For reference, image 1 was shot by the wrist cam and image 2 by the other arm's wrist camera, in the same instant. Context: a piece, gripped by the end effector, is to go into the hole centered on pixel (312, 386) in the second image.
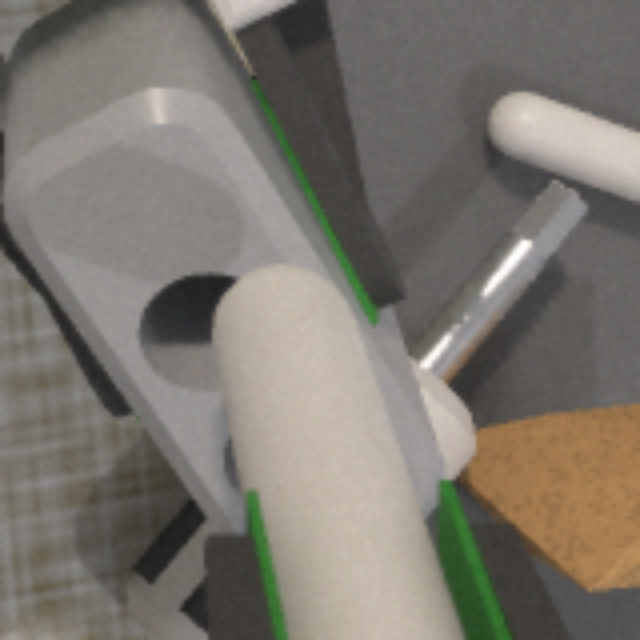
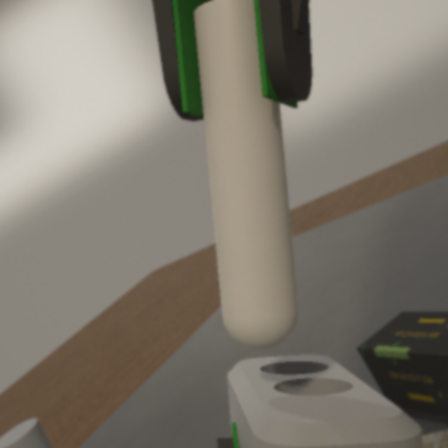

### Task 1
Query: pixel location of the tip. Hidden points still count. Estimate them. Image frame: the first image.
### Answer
[274, 301]

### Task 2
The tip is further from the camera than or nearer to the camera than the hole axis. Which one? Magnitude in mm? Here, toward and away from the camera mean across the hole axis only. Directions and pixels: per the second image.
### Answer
4.3 mm nearer

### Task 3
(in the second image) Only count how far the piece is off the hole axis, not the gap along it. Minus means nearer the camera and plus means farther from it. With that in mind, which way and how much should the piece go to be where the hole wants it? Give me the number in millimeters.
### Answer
+4.3 mm

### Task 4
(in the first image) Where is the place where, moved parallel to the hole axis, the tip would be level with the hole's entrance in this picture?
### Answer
[265, 260]

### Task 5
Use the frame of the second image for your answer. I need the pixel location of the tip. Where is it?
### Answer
[263, 349]

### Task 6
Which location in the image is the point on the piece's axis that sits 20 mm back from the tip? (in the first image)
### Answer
[318, 462]

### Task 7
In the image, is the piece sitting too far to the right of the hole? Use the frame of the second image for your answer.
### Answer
No

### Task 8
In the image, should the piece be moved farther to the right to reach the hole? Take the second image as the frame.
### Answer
Yes

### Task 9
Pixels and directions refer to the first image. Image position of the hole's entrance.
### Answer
[207, 333]

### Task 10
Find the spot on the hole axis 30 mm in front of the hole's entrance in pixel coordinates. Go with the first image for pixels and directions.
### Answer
[249, 594]

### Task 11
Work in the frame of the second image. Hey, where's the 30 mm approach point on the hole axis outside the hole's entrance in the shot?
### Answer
[297, 161]

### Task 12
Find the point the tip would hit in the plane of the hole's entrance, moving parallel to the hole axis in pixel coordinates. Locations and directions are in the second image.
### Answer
[266, 395]

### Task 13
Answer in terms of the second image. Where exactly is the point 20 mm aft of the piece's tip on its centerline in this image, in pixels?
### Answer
[249, 194]

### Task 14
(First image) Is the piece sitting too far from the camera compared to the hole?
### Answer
No

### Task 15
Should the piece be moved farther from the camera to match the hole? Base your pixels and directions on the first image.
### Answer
Yes
